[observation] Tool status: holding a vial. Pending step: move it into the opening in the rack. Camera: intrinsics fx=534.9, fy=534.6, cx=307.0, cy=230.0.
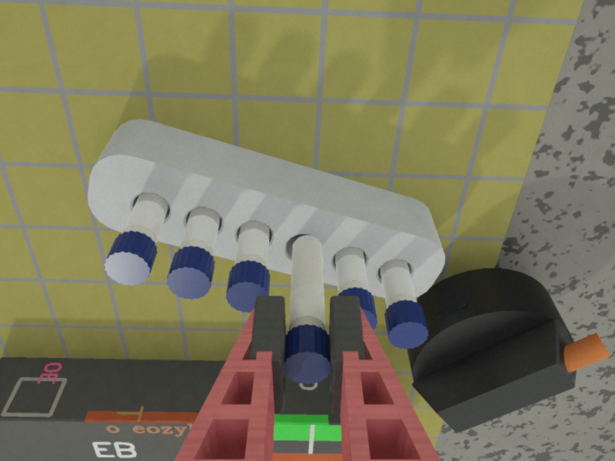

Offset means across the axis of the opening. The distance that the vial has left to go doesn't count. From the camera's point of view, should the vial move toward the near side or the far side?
Toward the far side.
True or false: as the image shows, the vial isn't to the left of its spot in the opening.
True
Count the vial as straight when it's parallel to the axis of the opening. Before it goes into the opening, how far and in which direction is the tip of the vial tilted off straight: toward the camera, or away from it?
1.7° away from the camera
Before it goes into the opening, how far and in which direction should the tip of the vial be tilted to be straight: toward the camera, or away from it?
1.7° toward the camera
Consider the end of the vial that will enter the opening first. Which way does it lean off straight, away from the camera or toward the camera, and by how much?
Away from the camera, 1.7°
